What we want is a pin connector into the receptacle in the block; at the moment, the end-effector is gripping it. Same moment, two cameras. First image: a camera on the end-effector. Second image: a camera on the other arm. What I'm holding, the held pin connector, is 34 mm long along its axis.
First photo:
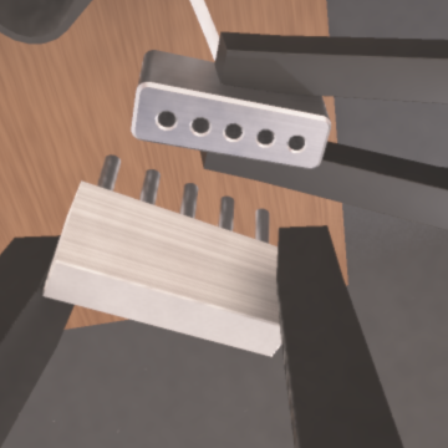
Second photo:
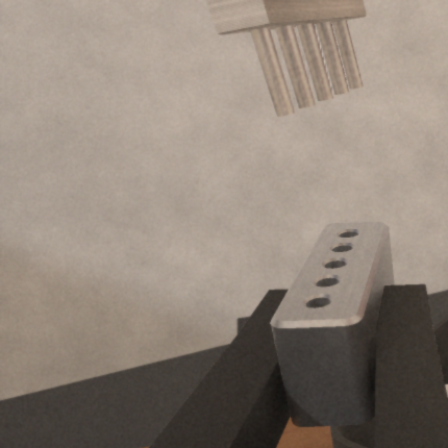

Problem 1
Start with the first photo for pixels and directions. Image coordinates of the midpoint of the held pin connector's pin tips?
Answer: (190, 188)

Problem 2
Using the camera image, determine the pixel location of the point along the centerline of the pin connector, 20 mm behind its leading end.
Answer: (181, 257)

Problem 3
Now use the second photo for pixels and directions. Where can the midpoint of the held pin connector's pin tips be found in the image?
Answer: (325, 99)

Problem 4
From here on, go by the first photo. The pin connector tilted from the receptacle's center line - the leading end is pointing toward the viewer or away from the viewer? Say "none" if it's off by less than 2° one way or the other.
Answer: toward

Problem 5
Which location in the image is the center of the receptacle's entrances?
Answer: (233, 132)

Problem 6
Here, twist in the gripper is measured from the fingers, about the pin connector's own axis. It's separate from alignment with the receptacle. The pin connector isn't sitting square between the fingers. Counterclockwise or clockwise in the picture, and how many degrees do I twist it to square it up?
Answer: Counterclockwise, 29°

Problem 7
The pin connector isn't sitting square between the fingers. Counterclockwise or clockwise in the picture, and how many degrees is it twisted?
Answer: Clockwise, 29°

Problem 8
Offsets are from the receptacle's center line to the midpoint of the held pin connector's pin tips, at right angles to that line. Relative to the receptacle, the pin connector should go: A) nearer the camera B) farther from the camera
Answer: B

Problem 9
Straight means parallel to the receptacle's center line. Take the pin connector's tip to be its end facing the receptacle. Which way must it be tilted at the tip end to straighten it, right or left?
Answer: left

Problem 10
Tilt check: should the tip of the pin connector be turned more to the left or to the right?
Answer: left

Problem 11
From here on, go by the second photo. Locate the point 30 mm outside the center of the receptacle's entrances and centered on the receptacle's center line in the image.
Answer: (312, 110)

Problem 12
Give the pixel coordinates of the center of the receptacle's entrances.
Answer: (335, 262)

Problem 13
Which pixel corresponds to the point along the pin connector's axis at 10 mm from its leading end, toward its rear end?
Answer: (310, 44)

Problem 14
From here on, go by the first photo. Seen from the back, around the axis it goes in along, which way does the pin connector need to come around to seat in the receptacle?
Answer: Counterclockwise

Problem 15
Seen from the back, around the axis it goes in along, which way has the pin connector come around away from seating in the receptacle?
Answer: Clockwise

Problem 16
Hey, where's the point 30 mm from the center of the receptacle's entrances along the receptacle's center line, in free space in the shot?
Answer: (237, 196)

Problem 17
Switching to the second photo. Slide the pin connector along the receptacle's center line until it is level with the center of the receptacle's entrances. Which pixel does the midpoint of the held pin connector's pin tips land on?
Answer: (345, 243)

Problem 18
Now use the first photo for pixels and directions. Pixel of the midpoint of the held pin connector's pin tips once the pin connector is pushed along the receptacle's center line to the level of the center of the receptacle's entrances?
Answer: (193, 123)
